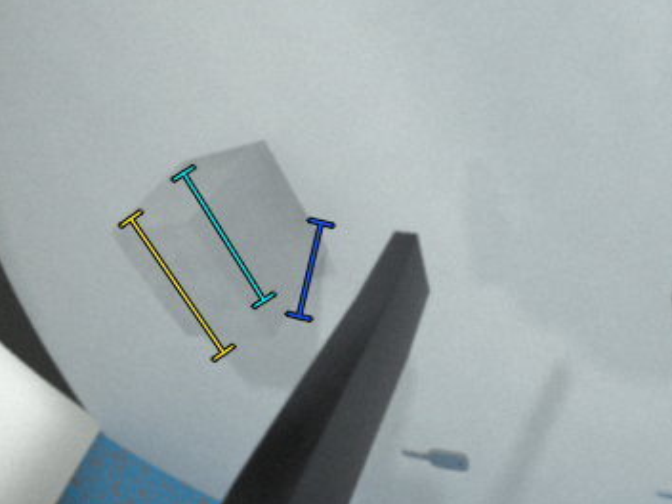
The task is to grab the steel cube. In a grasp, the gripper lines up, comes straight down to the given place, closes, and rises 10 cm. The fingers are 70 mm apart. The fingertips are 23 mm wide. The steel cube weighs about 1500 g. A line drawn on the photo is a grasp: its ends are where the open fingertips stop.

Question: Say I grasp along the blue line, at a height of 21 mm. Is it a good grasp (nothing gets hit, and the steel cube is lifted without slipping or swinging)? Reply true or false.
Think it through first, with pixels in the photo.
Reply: Open fingertips: [298, 316] and [321, 222]
Way in: clear.
The fingers overlap it by 38 mm from their tips.
They meet a corner or a slope.
That's too steep for friction to hold.
Answer: false
